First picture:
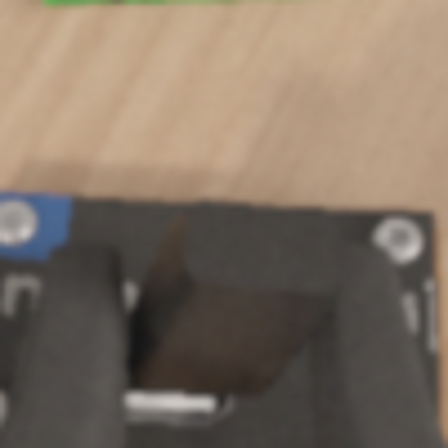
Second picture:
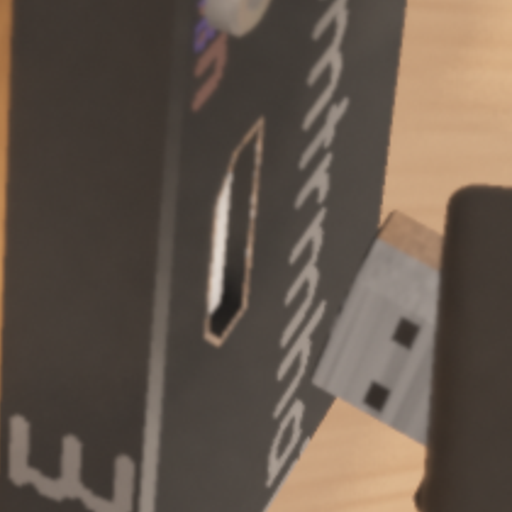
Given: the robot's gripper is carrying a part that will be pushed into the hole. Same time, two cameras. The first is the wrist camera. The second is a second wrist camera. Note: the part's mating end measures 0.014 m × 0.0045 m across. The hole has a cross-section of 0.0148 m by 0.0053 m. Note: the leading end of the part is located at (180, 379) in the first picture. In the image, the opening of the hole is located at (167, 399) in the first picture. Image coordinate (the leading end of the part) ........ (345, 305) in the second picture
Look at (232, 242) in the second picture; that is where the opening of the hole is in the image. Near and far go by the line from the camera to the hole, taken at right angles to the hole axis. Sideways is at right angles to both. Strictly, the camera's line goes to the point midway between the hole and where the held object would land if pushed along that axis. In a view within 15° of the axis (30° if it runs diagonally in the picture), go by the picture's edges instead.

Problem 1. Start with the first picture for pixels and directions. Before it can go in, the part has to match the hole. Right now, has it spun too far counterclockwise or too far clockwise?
counterclockwise

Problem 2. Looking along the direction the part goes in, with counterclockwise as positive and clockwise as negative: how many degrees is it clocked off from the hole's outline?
3°

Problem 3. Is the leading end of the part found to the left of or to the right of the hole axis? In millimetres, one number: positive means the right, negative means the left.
2

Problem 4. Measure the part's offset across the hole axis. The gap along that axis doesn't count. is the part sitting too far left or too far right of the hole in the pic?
too far right

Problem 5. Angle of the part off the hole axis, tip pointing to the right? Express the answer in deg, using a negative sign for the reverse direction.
-13

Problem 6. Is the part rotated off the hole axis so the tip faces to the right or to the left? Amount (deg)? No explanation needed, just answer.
13° left

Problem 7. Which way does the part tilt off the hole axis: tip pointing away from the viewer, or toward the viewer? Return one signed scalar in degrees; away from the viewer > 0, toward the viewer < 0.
2

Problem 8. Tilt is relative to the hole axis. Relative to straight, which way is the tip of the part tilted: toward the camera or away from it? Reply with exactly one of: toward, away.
away
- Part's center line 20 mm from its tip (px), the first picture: (218, 318)
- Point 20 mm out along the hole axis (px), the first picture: (161, 340)
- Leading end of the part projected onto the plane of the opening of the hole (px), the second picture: (229, 265)
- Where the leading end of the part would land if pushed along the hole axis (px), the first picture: (181, 400)

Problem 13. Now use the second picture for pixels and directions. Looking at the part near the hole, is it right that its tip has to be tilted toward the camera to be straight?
No
